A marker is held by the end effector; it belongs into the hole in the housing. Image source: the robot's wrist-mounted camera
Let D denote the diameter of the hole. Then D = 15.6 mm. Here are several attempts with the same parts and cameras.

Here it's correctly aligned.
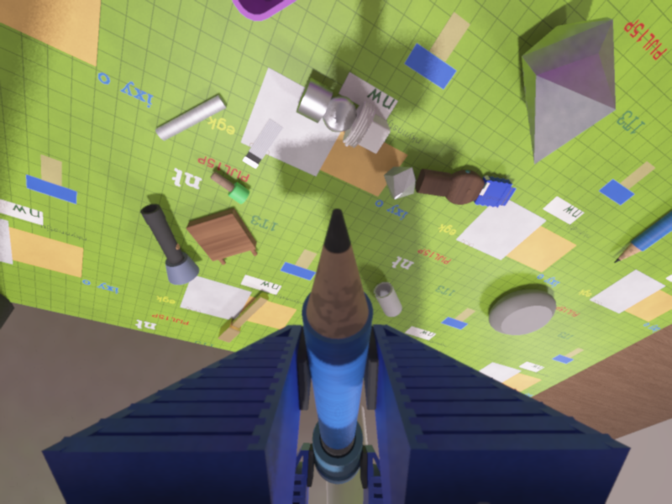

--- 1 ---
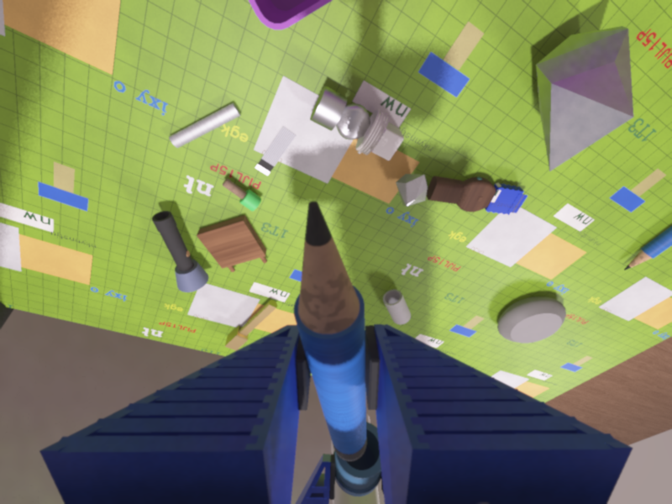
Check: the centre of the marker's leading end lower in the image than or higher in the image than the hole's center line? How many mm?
higher, 2.1 mm

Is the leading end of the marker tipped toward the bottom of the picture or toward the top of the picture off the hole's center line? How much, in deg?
0°

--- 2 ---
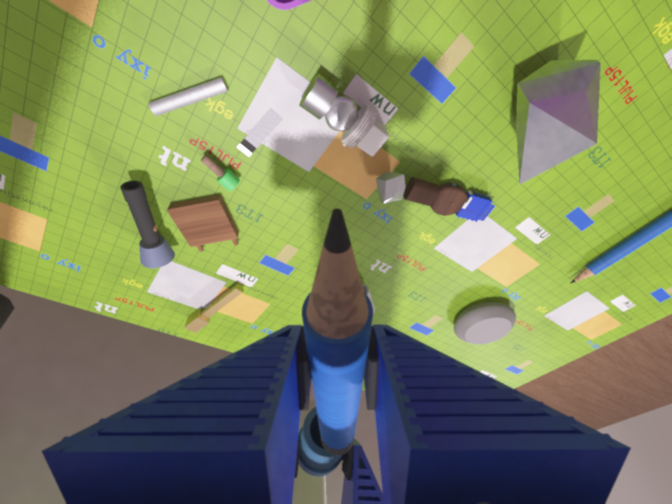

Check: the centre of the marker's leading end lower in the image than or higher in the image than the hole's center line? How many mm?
lower, 3.2 mm

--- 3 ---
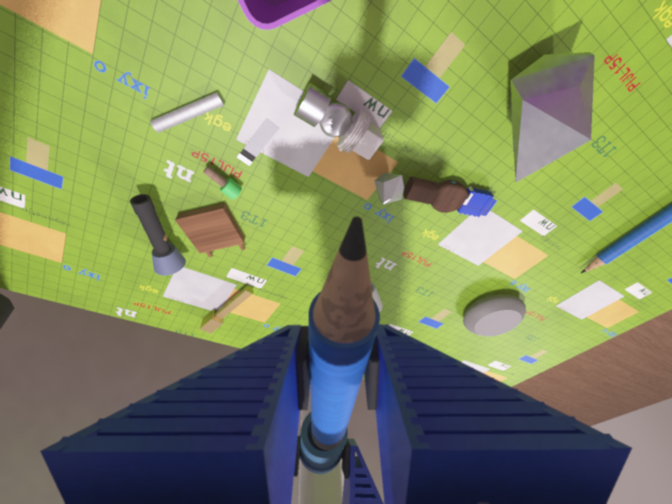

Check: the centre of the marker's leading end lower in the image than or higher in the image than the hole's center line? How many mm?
lower, 2.4 mm

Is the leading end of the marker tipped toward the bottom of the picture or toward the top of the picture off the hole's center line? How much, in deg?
0°

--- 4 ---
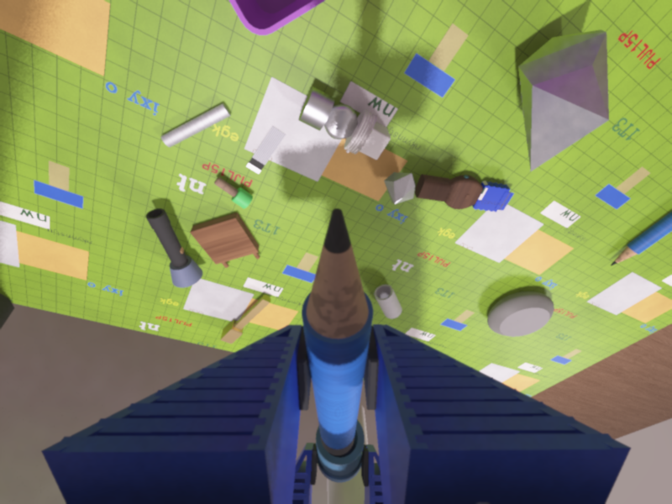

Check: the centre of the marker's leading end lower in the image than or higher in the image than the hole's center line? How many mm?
lower, 1.4 mm

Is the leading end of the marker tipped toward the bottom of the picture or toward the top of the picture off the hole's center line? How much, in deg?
0°

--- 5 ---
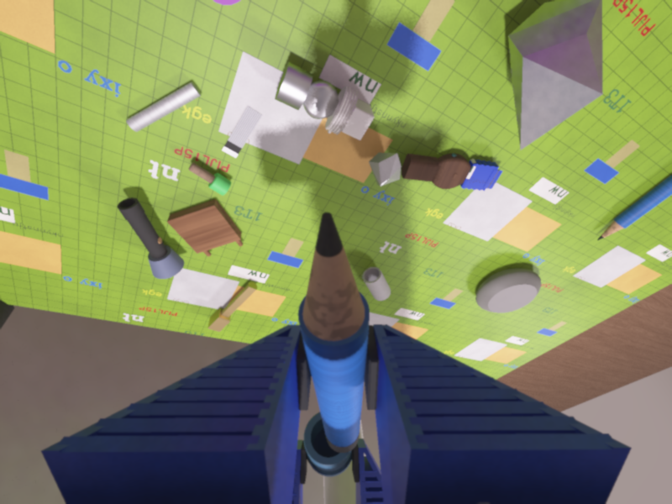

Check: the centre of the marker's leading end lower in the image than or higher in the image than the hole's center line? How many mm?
higher, 0.3 mm

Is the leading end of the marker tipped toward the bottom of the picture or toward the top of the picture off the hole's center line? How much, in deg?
down, 3°

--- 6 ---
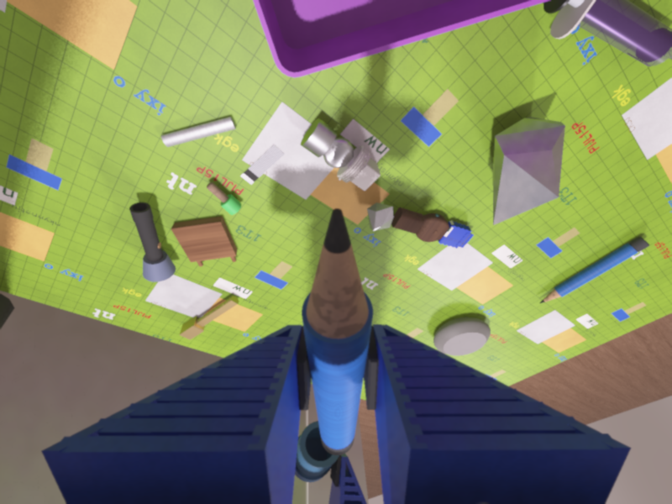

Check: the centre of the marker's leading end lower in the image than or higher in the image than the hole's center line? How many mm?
lower, 4.3 mm

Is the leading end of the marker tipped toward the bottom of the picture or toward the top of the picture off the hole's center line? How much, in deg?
0°

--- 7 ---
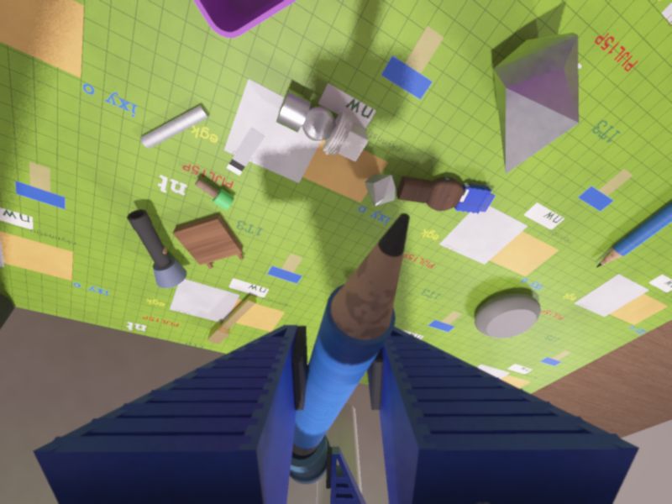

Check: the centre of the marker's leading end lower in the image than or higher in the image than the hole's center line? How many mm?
lower, 1.0 mm

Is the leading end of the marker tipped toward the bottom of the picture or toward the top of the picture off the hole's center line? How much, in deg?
0°
